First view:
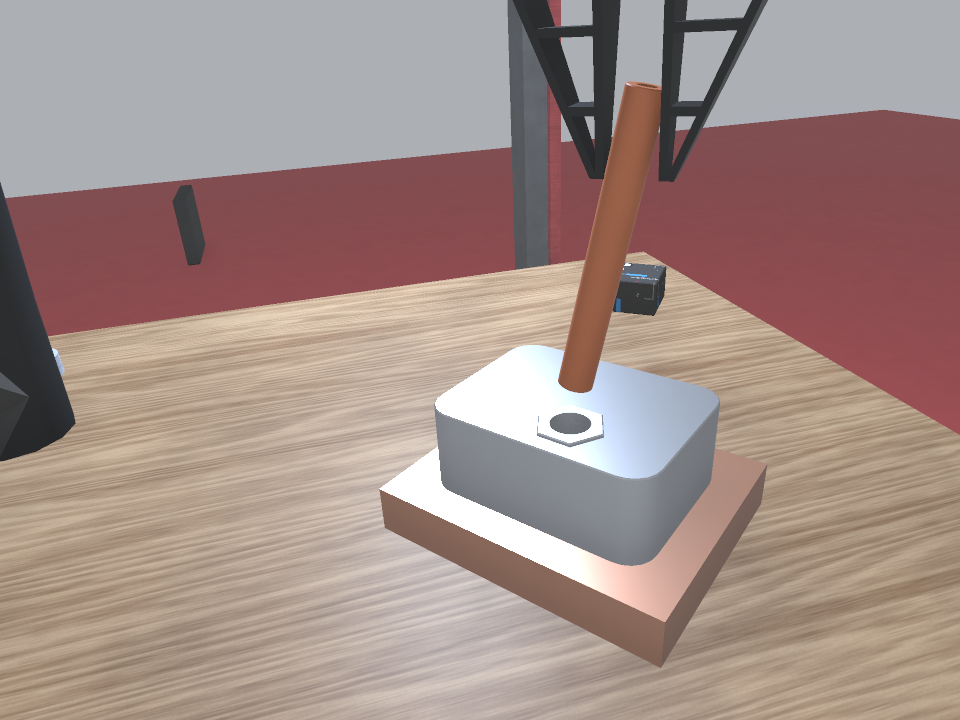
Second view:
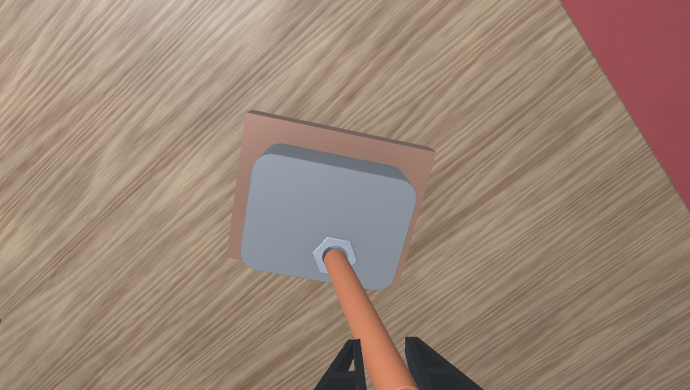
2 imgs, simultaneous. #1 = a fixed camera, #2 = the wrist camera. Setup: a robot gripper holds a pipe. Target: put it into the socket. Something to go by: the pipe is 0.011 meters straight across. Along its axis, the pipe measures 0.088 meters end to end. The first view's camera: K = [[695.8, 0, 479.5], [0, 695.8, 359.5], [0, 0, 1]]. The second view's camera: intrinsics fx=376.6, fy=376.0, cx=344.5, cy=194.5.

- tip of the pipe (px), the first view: (575, 383)
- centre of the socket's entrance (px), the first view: (570, 423)
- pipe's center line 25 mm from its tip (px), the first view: (592, 311)
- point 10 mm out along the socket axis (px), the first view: (570, 395)
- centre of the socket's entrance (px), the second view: (335, 257)
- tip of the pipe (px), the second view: (335, 259)
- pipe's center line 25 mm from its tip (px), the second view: (347, 285)
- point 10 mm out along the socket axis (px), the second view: (335, 266)
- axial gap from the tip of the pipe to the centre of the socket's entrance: 11.9 mm
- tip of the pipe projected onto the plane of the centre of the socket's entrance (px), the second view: (334, 249)
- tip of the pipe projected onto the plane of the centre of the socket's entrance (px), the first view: (574, 416)

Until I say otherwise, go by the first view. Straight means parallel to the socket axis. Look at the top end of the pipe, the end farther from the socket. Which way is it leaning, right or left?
Right

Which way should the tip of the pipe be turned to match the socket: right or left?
Right

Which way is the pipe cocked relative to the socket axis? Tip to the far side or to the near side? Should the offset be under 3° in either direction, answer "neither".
neither

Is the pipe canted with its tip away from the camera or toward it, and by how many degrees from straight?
Tip away from the camera, 2°

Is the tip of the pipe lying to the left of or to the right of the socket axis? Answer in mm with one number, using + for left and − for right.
-1.4

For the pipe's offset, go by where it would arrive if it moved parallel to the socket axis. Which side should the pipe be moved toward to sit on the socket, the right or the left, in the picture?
left

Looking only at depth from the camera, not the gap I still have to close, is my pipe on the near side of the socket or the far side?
It's on the far side.

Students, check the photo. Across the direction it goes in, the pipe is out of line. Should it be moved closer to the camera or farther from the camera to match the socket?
Closer
